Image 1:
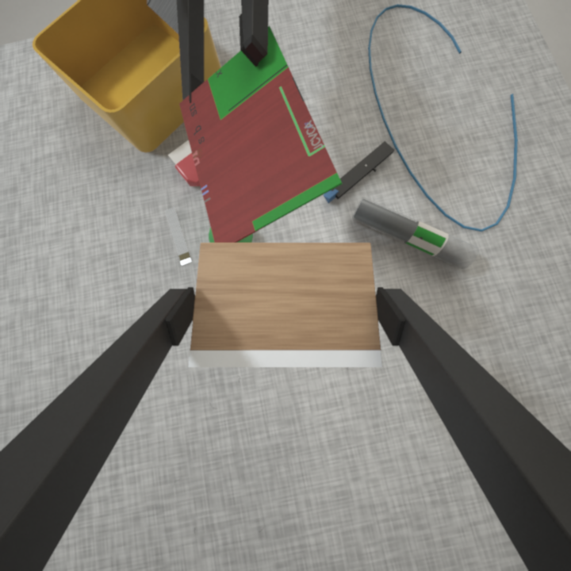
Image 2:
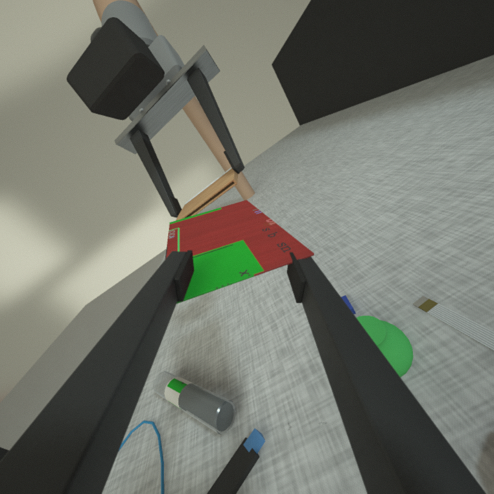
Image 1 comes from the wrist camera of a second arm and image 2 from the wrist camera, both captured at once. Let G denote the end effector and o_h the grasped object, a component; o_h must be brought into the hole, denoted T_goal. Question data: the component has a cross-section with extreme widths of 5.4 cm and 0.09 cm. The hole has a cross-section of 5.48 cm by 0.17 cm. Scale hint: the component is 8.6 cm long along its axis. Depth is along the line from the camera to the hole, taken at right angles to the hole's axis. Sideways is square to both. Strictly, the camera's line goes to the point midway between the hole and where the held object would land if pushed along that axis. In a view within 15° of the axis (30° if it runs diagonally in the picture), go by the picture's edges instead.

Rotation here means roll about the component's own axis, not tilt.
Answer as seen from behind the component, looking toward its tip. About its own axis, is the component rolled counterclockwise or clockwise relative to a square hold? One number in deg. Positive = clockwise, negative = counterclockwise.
-14
